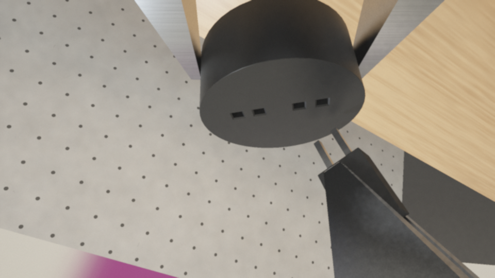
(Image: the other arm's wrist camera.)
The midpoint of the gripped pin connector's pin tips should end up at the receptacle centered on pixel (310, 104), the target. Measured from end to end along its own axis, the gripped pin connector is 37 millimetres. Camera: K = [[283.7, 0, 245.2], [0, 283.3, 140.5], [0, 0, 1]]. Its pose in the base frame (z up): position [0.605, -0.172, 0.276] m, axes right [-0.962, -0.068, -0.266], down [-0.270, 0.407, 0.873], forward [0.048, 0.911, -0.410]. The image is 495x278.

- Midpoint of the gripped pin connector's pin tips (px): [325, 136]
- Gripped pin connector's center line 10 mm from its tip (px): [337, 156]
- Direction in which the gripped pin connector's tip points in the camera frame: [-0.25, -0.72, 0.65]
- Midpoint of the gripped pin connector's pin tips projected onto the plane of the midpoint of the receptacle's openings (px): [323, 124]
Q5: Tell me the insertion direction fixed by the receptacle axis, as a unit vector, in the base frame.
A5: [0.30, 0.04, -0.95]
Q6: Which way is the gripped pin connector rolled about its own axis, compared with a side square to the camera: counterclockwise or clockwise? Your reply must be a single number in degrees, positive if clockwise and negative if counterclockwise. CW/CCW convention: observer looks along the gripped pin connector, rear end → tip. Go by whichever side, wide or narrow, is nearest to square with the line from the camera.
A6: -13
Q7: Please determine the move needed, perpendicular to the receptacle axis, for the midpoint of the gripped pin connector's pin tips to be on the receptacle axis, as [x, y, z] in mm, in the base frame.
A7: [8.7, -13.9, 2.2]
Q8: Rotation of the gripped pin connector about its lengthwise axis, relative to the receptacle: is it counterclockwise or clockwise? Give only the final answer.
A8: Counterclockwise
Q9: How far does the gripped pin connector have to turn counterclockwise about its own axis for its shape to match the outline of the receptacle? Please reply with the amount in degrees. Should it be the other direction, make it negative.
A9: -29
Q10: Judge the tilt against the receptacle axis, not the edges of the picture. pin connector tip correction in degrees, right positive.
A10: 16
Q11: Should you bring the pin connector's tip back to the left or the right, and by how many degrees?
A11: The right, 16°
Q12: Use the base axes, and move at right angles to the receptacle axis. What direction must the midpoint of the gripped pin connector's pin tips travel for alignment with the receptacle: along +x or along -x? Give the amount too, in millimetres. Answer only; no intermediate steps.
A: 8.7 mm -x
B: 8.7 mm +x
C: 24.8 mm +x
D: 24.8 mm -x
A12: B
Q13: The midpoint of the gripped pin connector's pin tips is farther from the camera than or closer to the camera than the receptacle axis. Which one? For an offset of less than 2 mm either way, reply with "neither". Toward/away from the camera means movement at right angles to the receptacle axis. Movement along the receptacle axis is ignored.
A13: Farther
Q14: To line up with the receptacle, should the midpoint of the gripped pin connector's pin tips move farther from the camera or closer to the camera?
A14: Closer
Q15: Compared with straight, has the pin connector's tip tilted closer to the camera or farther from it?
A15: Farther from the camera.
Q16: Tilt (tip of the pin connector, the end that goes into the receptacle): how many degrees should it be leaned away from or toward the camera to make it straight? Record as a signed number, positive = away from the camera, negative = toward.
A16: -11°
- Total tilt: 19°
